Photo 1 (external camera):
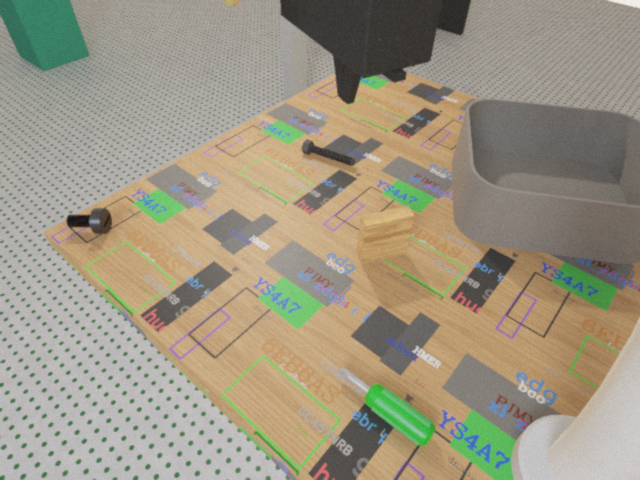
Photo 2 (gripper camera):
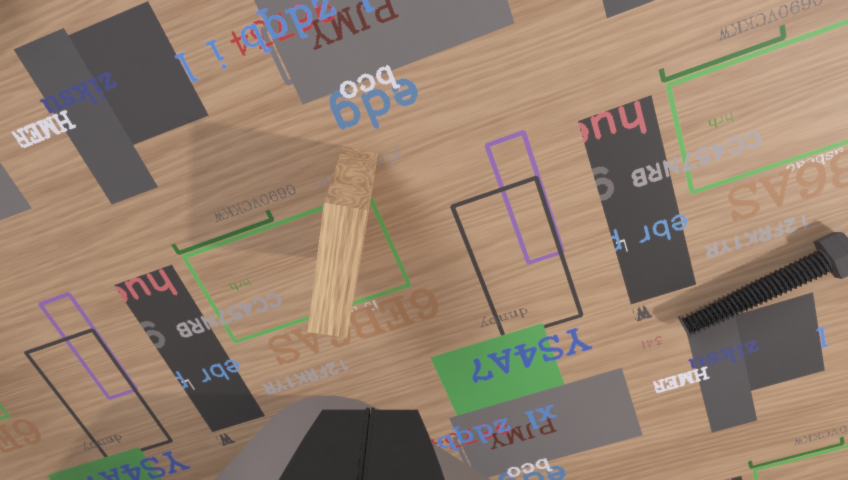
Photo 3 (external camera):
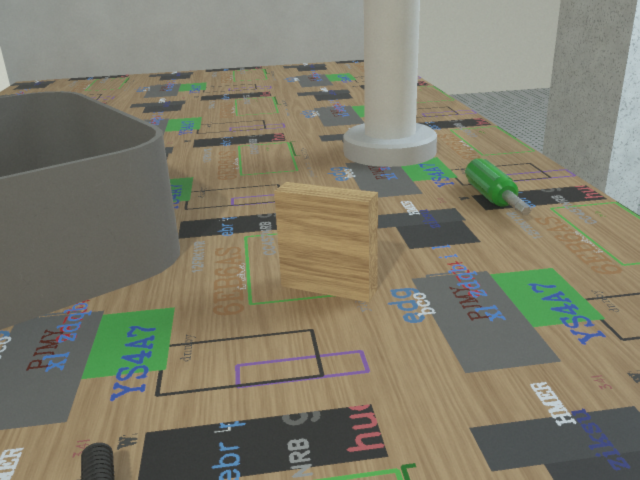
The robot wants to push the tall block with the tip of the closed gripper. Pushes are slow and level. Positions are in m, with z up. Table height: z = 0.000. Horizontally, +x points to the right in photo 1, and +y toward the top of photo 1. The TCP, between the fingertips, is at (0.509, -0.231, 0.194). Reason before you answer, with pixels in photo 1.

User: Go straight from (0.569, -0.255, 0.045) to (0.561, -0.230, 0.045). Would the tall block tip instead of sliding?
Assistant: Center of mass: (384, 236)
Path: (395, 243) to (386, 226)
The push is 0.045 m up, and the edge of the base is 0.008 m past the center of mass.
Tipping takes table friction over about 0.2, and most tables have more.
Answer: Yes
